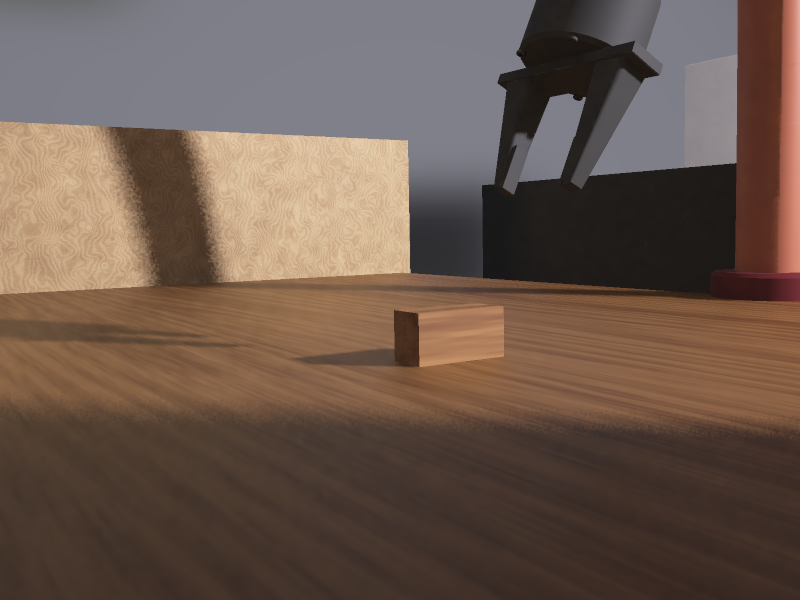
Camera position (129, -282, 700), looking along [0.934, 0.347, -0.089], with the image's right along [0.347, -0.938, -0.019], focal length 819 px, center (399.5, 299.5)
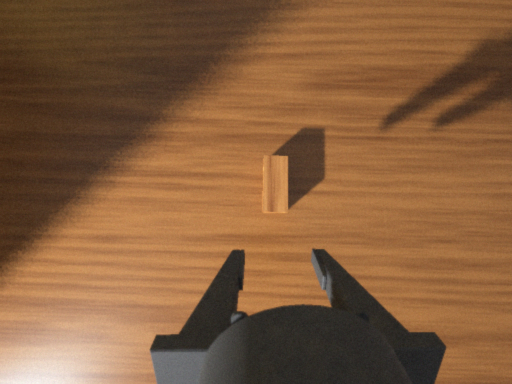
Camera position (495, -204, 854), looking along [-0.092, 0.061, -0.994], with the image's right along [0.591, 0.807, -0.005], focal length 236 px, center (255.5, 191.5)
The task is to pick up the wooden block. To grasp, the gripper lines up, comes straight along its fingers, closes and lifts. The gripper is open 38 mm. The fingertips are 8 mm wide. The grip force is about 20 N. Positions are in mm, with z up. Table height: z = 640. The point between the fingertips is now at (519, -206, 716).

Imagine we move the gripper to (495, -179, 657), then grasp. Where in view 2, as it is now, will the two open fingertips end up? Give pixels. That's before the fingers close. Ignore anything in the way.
(257, 200) and (303, 200)

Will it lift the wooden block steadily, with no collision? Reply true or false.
true
